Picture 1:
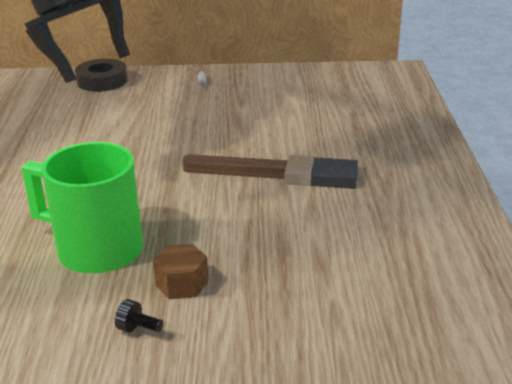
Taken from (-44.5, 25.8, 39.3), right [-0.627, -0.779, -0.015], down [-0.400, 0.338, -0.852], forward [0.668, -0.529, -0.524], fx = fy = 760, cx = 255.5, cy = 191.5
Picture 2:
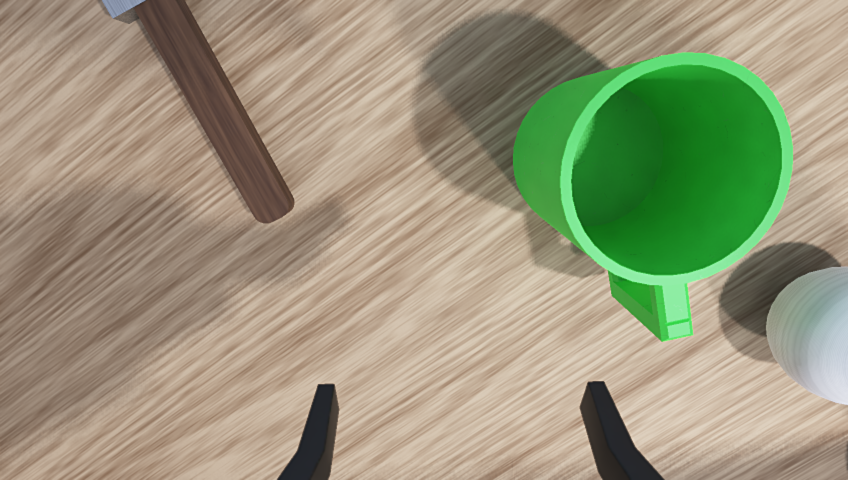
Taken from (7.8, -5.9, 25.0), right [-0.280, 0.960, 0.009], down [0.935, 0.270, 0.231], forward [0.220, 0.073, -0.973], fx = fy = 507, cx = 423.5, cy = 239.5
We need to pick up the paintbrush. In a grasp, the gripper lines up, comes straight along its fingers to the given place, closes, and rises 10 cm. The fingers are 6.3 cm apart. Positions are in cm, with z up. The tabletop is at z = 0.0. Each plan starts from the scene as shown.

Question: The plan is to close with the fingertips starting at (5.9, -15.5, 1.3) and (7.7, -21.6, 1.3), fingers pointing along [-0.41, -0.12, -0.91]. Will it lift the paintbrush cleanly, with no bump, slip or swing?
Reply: No

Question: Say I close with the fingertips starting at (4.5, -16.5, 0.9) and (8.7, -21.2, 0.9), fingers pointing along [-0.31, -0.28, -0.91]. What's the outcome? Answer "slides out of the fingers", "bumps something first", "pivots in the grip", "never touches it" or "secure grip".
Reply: secure grip

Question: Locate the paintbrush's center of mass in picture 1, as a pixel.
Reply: (283, 169)

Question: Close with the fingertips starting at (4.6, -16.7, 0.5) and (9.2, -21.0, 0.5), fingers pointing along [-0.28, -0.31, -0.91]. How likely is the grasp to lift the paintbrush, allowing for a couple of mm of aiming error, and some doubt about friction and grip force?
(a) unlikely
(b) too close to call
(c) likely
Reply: c

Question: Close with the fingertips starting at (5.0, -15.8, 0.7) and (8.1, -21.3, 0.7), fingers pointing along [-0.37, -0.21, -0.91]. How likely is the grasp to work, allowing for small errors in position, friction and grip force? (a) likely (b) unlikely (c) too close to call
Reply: a

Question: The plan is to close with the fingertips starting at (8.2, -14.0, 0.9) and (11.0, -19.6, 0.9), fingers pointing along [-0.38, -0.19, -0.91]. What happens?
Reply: It's held firmly, and lifts cleanly.

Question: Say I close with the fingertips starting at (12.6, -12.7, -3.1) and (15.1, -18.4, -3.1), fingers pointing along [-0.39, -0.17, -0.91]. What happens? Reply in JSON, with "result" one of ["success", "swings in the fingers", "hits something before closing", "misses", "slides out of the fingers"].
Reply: {"result": "hits something before closing"}

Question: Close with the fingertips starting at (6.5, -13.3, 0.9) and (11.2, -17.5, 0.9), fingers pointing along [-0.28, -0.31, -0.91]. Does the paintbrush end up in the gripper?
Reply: Yes.
